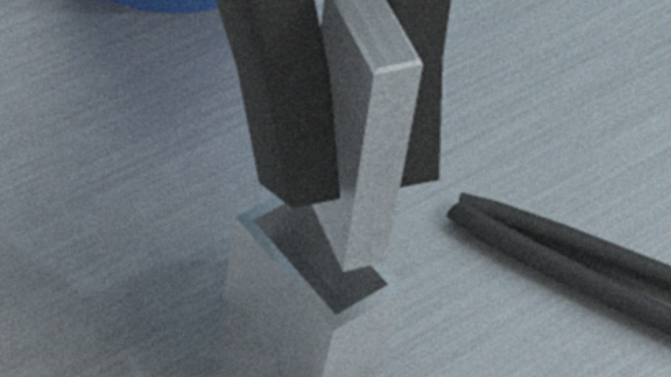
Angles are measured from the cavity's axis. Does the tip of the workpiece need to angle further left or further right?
Further left

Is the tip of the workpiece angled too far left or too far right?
Too far right

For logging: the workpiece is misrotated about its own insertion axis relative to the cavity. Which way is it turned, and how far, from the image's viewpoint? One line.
clockwise 18 degrees

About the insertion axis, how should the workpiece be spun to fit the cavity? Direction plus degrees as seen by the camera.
CCW 18°

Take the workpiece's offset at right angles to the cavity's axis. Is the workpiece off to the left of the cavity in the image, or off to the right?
It's off to the right.

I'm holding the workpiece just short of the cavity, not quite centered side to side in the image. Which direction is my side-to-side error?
Rightward.

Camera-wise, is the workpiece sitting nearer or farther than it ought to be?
nearer
